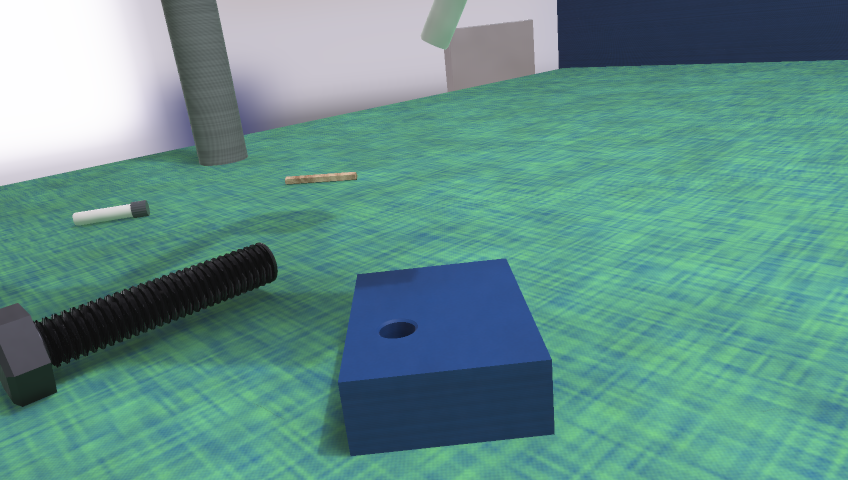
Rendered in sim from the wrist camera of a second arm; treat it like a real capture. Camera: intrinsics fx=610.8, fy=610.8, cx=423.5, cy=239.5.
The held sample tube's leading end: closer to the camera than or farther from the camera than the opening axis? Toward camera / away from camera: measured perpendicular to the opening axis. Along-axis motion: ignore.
farther
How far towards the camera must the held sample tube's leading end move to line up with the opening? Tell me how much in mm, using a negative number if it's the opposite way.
+30.7
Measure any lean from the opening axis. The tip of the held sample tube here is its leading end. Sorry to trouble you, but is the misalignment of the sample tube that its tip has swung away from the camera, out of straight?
Yes
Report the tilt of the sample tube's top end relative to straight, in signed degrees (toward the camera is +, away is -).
+6.3°
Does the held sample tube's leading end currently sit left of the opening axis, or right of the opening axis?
right
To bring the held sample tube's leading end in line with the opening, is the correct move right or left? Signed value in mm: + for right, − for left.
-20.9
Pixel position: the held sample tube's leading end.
[433, 43]
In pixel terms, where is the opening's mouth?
[397, 328]
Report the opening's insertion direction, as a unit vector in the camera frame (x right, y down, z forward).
[0.10, 0.94, 0.33]
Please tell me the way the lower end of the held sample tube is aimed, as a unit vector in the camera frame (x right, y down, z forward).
[-0.38, 0.84, 0.38]
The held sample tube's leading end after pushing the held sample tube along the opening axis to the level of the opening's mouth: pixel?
[455, 282]
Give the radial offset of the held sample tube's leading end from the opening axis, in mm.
37.1 mm
